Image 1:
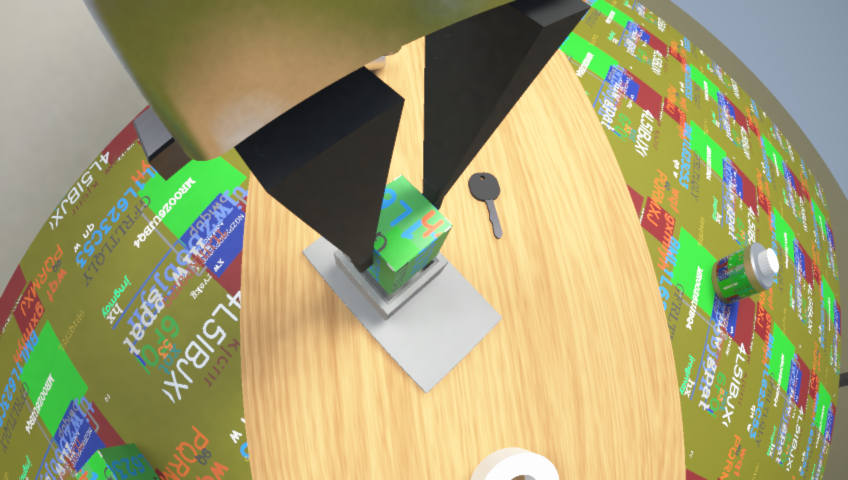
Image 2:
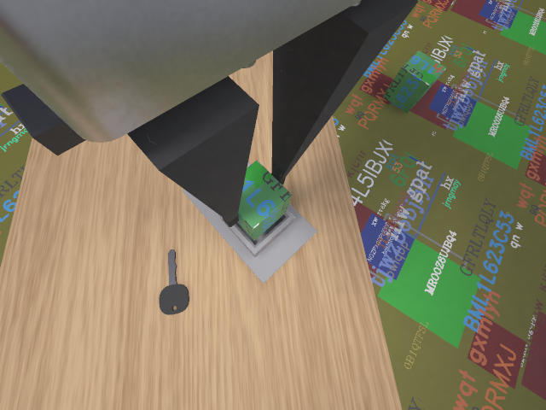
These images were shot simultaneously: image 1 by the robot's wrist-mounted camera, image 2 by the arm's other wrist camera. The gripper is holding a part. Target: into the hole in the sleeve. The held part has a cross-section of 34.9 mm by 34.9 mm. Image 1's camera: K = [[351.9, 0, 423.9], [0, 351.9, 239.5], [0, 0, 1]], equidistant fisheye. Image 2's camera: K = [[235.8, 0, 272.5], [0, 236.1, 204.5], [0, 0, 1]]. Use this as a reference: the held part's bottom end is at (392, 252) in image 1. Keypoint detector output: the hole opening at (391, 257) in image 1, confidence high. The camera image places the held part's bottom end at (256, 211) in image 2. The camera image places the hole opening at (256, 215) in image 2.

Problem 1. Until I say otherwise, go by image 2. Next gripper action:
It's lined up and straight, so push it straight in.

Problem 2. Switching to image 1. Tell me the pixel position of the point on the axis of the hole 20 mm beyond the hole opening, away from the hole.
(393, 244)

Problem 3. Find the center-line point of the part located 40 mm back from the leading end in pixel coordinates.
(398, 221)

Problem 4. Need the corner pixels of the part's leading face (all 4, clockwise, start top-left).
(349, 249), (395, 213), (435, 255), (390, 294)

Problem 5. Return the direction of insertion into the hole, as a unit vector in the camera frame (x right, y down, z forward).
[-0.15, 0.38, 0.91]

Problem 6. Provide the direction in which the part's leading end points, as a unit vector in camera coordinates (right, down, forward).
[-0.15, 0.38, 0.91]

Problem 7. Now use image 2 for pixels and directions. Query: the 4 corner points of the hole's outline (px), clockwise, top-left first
(226, 213), (258, 187), (286, 216), (254, 244)

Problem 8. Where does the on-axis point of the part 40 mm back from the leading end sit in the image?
(255, 193)

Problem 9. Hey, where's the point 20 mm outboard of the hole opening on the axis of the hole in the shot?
(256, 207)

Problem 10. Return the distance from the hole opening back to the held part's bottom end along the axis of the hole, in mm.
9.2 mm

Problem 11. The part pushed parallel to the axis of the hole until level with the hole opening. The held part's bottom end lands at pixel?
(256, 214)

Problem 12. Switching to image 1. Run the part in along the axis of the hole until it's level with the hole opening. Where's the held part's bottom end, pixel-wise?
(391, 258)
